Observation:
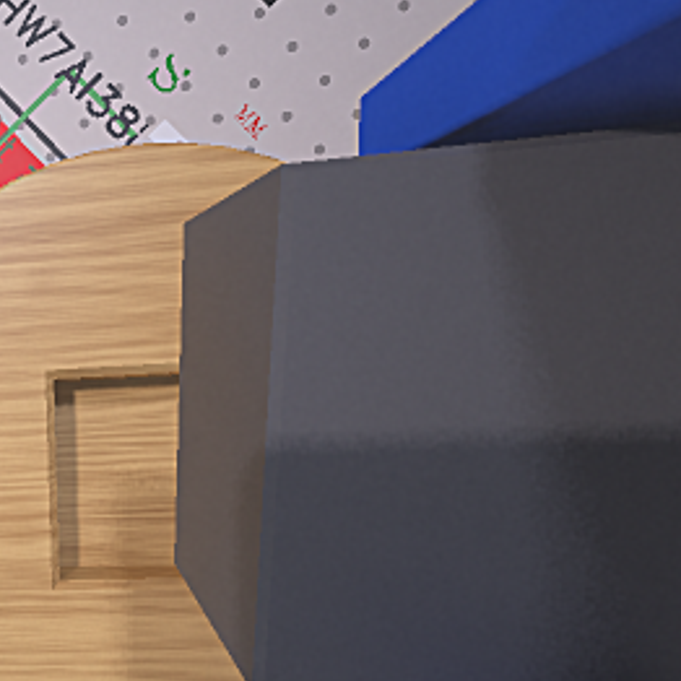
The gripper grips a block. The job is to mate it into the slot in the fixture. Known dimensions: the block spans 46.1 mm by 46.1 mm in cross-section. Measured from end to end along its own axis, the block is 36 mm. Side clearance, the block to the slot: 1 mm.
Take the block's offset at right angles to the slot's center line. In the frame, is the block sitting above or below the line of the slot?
Above

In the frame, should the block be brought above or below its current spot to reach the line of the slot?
Below

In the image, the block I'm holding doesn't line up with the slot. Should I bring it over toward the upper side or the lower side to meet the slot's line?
lower

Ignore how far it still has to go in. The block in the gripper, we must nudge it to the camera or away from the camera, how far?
To the camera, 6 mm.

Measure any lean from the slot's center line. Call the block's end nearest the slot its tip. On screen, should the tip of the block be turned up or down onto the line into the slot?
down

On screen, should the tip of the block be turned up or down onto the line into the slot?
down

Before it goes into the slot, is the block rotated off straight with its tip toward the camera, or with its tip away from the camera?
It's rotated with its tip away from the camera.

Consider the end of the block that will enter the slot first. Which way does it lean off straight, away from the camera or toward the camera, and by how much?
Away from the camera, 1.7°
